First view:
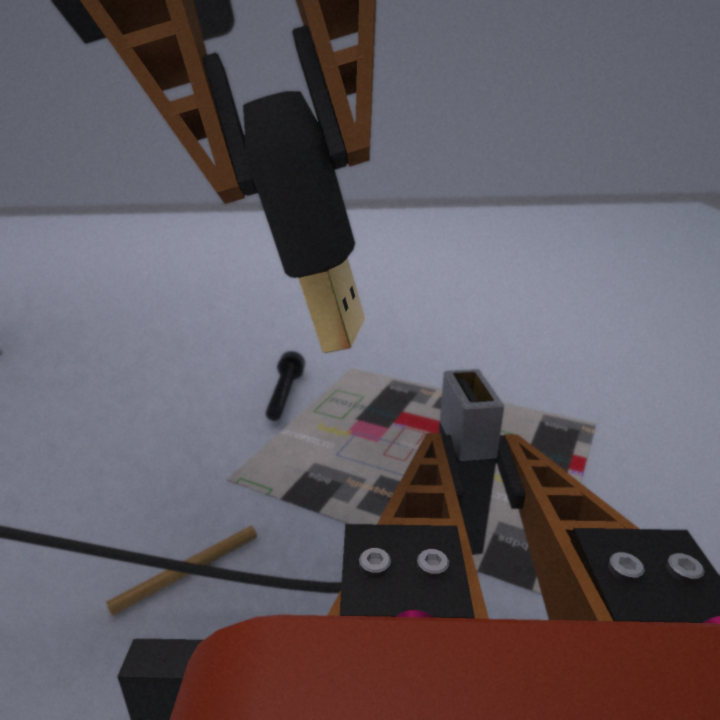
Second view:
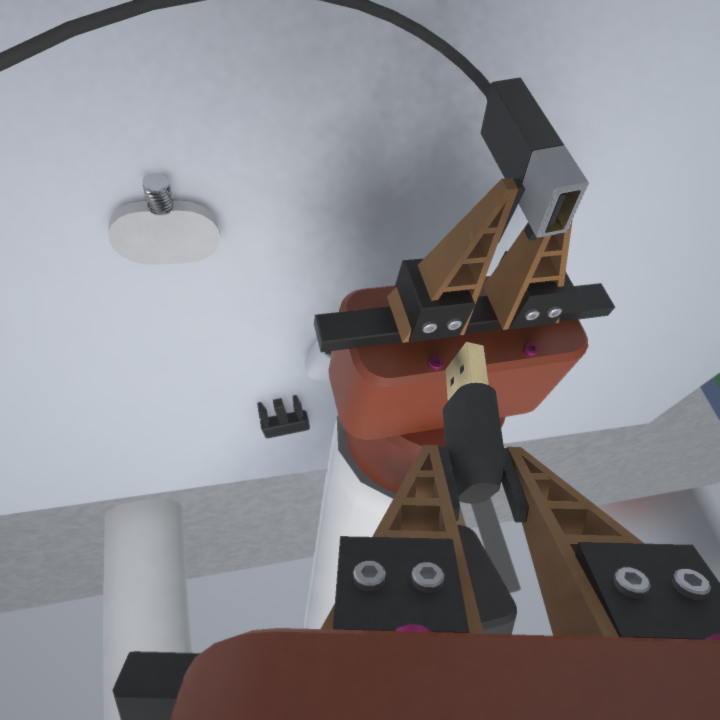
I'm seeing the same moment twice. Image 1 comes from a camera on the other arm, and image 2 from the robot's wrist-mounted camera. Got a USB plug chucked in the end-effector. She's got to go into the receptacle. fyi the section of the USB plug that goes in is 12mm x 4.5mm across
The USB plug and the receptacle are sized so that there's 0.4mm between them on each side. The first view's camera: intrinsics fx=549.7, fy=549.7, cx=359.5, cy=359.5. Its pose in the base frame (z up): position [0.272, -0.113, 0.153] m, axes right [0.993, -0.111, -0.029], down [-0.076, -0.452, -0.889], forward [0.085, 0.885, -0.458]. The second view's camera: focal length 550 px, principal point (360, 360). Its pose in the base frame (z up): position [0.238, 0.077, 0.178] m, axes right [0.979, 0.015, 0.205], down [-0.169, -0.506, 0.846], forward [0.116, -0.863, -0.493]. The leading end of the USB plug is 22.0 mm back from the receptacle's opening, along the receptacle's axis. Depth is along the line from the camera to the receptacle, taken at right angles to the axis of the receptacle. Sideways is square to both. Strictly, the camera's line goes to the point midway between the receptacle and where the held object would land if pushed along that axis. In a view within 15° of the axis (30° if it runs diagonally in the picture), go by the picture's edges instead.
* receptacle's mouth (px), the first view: (472, 386)
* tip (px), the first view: (345, 335)
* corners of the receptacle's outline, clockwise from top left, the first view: (452, 373), (475, 371), (495, 401), (470, 403)
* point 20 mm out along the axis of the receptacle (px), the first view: (482, 296)
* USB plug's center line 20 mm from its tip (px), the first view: (306, 207)
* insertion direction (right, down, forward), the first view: [0.00, 0.89, 0.45]
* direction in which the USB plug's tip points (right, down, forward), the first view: [0.27, 0.89, 0.37]
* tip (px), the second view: (463, 357)
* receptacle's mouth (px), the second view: (562, 212)
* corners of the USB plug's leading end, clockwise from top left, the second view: (466, 341), (483, 345), (461, 373), (444, 369)
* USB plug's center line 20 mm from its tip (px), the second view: (471, 431)
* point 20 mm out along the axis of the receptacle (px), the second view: (600, 277)
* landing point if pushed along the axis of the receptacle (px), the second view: (435, 286)
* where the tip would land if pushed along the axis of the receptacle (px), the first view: (346, 452)
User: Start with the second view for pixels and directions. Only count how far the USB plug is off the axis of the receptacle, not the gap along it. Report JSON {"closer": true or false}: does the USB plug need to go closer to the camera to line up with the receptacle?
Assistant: {"closer": true}
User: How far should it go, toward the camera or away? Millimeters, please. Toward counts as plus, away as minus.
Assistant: +4 mm
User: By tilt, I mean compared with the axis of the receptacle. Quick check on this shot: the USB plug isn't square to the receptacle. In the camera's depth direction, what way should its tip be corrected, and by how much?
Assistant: Toward the camera, 13°
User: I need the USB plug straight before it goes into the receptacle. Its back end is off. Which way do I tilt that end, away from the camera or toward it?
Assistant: Away from the camera.
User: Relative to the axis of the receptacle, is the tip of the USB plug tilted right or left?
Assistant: right
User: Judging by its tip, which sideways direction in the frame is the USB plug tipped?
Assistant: Right
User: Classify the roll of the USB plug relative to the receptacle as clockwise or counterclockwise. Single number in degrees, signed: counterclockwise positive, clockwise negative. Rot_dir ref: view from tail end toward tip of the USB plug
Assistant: -18
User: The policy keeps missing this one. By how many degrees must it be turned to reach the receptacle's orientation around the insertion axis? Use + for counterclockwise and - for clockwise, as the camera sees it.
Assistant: 18°
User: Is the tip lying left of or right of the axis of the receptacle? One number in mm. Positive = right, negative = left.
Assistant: -34
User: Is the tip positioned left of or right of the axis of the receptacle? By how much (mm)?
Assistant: 34 mm left
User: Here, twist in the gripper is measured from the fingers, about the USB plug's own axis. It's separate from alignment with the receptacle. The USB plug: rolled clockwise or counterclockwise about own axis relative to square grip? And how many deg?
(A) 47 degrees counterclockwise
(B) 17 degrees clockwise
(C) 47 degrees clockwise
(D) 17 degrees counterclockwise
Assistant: B
